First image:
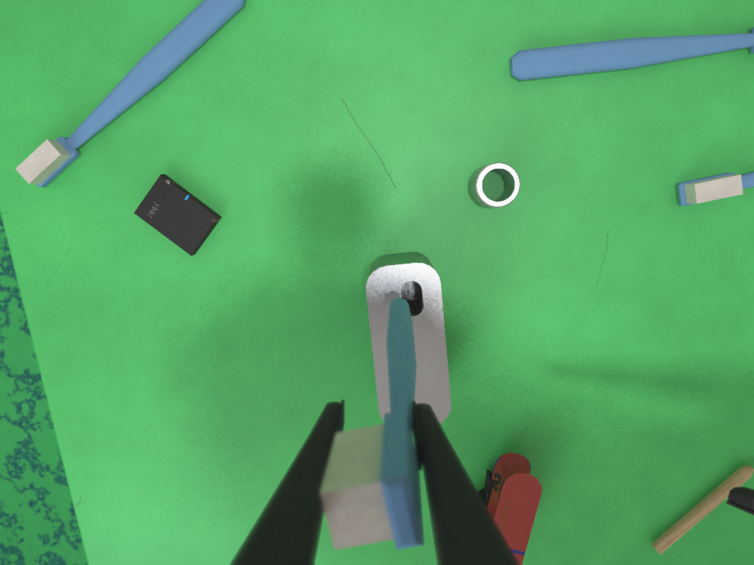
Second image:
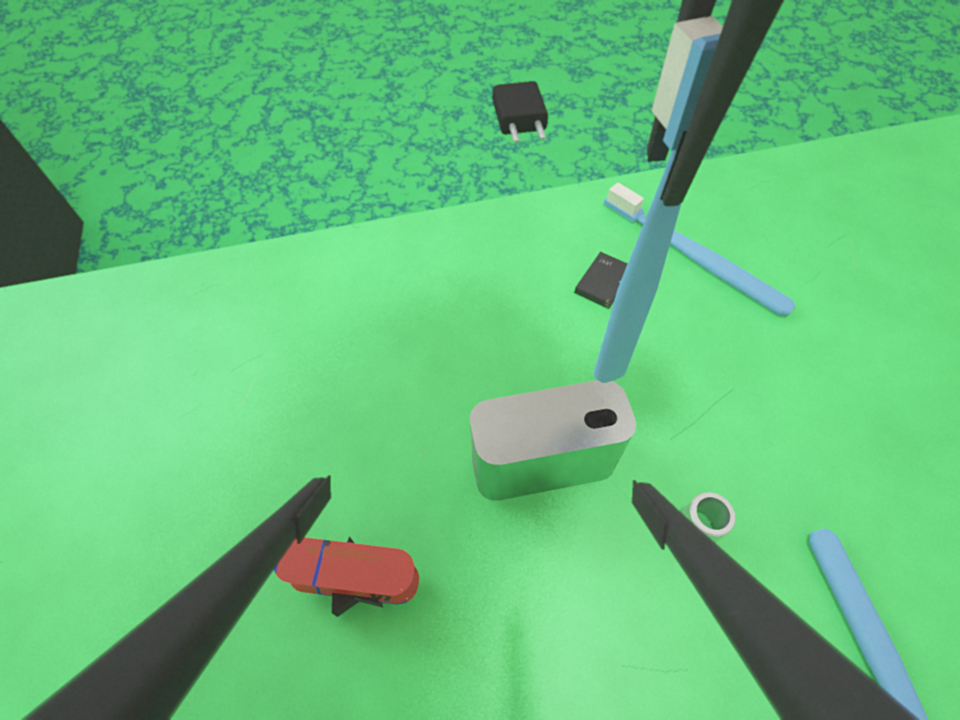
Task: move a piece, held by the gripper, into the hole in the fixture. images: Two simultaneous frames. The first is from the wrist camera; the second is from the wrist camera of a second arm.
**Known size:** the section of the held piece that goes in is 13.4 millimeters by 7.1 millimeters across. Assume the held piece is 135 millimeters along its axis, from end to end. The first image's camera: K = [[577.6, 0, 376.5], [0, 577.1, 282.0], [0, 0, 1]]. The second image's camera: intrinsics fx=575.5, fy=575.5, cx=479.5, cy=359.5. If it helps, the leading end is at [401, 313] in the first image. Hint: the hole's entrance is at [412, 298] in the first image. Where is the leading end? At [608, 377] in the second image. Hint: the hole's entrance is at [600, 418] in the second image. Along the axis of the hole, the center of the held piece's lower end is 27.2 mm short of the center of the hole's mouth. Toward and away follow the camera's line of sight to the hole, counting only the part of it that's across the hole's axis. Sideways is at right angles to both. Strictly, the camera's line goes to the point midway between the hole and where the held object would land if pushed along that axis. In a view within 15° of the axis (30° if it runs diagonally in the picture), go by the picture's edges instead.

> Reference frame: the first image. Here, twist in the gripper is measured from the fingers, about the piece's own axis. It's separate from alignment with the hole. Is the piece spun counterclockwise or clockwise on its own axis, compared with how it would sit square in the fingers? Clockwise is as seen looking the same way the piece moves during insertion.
counterclockwise

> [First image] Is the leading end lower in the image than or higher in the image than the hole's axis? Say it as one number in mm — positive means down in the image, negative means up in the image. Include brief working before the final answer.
Leading end at [401, 313], hole at [412, 298]
Gap along the axis ≈ 27.2 mm
Pushed straight in, it lands at [399, 300]
Its miss has a component of 1.6 px down in the image
Scale that way ≈ 2.36 px/mm
Offset = 1.6 / 2.36 = 0.7 mm
Final answer: 0.7

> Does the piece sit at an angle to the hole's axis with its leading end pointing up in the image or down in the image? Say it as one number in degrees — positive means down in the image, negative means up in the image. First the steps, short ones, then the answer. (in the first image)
Leading end at [401, 313]
50 mm back along its center line: [401, 349]
If it were straight, that would be at [404, 349]
The difference has a component of 0.7 px down in the image
At about 3.41 px/mm, that's 0.7 / 3.41 = 0.2 mm
Its tail end leans asin(0.2 / 50) = 0° that way
Final answer: 0

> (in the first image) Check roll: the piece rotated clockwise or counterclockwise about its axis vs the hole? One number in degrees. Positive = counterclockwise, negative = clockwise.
7

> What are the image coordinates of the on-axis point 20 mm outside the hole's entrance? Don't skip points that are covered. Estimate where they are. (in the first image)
[414, 307]

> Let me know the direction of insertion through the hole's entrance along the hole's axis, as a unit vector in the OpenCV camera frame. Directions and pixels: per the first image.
[0.02, -0.15, 0.99]

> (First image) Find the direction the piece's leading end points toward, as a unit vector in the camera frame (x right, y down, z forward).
[0.04, -0.15, 0.99]

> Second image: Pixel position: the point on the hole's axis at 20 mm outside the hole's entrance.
[609, 397]

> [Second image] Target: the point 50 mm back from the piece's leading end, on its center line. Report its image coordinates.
[634, 298]

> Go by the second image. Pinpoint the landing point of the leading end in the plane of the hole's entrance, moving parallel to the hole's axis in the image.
[596, 408]

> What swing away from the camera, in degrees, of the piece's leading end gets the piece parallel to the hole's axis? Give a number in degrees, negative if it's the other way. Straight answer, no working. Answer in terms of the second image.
1

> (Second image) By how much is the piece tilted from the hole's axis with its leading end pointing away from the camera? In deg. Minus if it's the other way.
-1
